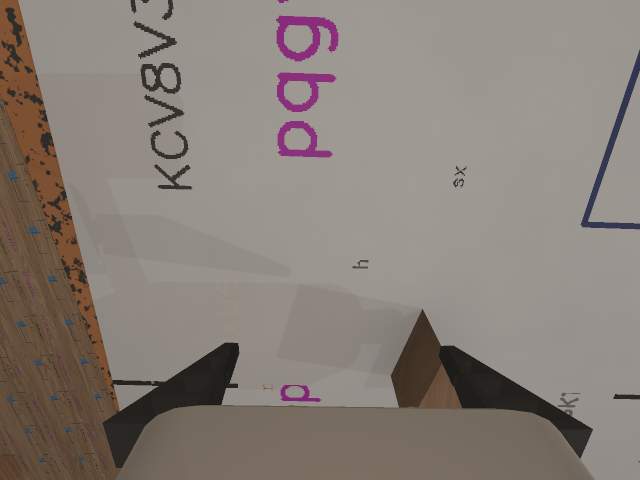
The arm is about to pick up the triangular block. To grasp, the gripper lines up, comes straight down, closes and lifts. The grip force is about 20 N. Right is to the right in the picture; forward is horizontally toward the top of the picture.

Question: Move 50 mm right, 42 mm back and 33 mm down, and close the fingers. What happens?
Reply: It's held firmly, and lifts cleanly.

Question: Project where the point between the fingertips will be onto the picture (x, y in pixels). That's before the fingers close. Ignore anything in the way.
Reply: (419, 369)

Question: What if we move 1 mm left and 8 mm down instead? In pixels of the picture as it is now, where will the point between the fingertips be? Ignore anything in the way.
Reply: (336, 339)

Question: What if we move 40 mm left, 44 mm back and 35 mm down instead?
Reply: (267, 369)

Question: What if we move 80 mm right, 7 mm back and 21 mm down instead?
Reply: (491, 333)

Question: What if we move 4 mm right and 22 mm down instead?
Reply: (344, 320)
